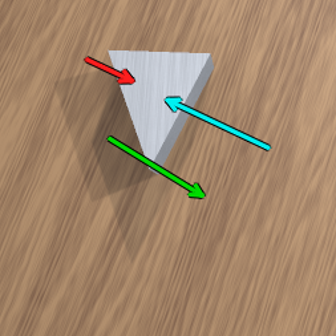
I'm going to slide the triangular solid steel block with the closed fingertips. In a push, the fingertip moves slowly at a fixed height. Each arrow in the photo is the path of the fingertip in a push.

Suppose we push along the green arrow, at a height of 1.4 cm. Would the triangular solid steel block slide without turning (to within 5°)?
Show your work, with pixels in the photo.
The push goes from (109, 138) to (201, 195).
In the photo, it goes mostly right.
The center of mass is at (160, 95).
The push's line passes below the center of mass.
Pushing right, below the center of mass, turns it counterclockwise.
Answer: No
